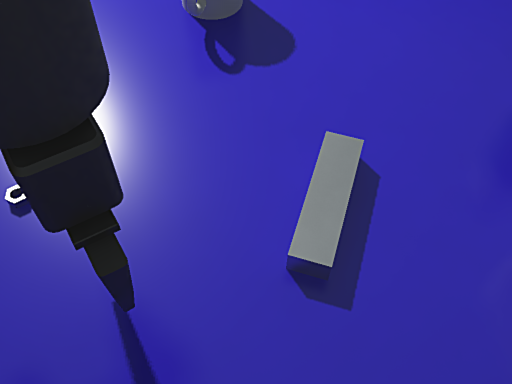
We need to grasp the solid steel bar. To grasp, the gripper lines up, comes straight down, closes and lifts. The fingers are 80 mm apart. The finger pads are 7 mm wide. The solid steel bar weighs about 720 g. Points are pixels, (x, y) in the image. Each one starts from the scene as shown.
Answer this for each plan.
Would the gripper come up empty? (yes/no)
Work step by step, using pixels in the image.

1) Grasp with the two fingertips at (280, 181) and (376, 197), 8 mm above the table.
Way in: clear.
The fingers overlap it by 14 mm from their tips.
Width at the pads: 32 mm
Once gripped, the pads press on it about 5° from head-on.
Weight: about 720 g
Center of mass: (327, 200), 14 mm horizontally from the middle of where it's gripped
The pads can hold that.
Answer: no

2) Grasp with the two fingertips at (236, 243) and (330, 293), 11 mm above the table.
Way in: clear.
Between the pads: nothing. They close 2 mm to the side of it.
Answer: yes

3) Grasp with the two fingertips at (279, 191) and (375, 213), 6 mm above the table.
Way in: clear.
The fingers overlap it by 16 mm from their tips.
Width at the pads: 32 mm
Once gripped, the pads press on it head-on.
Weight: about 720 g
Center of mass: (327, 200), 3 mm horizontally from the middle of where it's gripped
The pads can hold that.
Answer: no

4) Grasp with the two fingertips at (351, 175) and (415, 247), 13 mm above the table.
Way in: a finger hits the solid steel bar at (355, 166).
Answer: yes

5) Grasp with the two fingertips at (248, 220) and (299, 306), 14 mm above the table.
Way in: clear.
Between the pads: nothing. They close 7 mm to the side of it.
Answer: yes
